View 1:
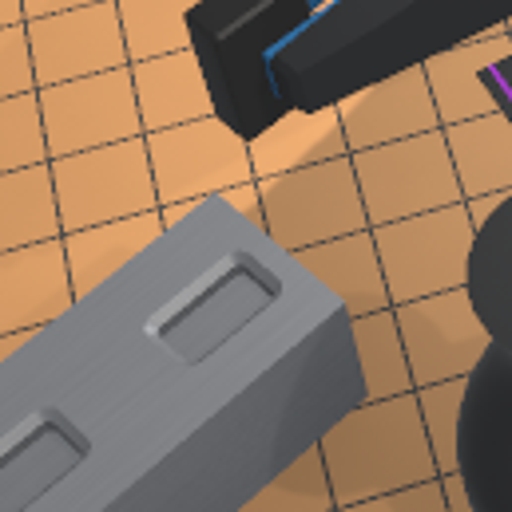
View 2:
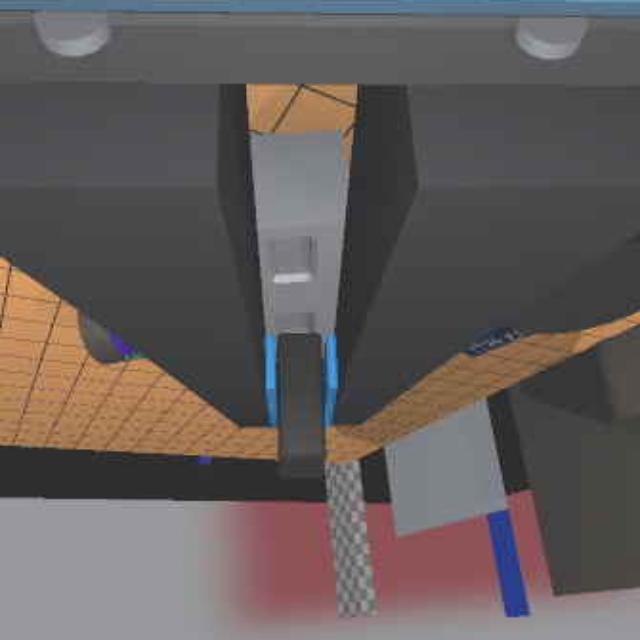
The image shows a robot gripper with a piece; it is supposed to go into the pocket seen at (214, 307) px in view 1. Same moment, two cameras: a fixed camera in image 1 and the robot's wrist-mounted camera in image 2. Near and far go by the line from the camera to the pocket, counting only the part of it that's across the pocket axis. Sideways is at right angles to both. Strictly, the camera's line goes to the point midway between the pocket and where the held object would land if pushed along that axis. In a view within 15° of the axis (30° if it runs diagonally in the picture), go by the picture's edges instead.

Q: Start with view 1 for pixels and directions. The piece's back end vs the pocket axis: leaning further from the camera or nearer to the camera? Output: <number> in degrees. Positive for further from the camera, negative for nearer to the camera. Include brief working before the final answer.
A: Leading end at (274, 100)
20 mm back along its center line: (253, 33)
If it were straight, that would be at (257, 35)
The difference has a component of 3.7 px further from the camera
At about 4.01 px/mm, that's 3.7 / 4.01 = 0.9 mm
Its back end leans asin(0.9 / 20) = 3° that way, so its leading end points nearer to the camera
So: 3
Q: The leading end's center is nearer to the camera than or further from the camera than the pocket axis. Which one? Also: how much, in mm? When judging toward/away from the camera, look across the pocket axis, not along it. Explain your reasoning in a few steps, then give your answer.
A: View 1: leading end at (274, 100), pocket at (214, 307)
View 2: leading end at (298, 349), pocket at (292, 261)
Let g be the gap along the axis, d the offset away from view 1's camera, and s the offset to the right in view 1
s ≈ 22.0 mm
In view 1 it looks 33.9 mm out along the axis: 0.58 g + 0.82 d - 0.03 s = 33.9
In view 2 it looks 22.3 mm out along the axis: 0.84 g - 0.25 d - 0.48 s = 22.3
Solving: g = 42.7 mm, d = 12.0 mm
So: 12.0 mm further
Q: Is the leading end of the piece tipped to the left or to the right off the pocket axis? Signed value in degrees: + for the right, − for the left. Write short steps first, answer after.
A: Leading end at (274, 100)
20 mm back along its center line: (253, 33)
If it were straight, that would be at (257, 35)
The difference has a component of 2.8 px to the left
At about 5.43 px/mm, that's 2.8 / 5.43 = 0.5 mm
Its back end leans asin(0.5 / 20) = 1° that way, so its leading end points to the right
So: 1
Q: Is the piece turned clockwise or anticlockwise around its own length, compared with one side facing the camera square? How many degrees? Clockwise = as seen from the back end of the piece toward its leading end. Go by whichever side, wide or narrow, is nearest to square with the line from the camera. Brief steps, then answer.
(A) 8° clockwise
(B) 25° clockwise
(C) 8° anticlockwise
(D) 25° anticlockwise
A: Across its leading end, its midline runs from (235, 129) to (312, 71)
Square to the camera, that would run from (226, 115) to (322, 84)
So it's rolled about 25° anticlockwise
So: D
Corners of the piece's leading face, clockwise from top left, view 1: (220, 117), (298, 59), (327, 82), (249, 141)
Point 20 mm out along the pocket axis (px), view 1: (196, 250)
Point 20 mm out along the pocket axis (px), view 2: (297, 316)
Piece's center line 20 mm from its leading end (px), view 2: (300, 424)
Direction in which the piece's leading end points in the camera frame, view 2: [-0.04, -0.93, 0.37]
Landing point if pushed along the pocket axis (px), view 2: (287, 212)
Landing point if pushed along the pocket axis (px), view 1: (307, 226)
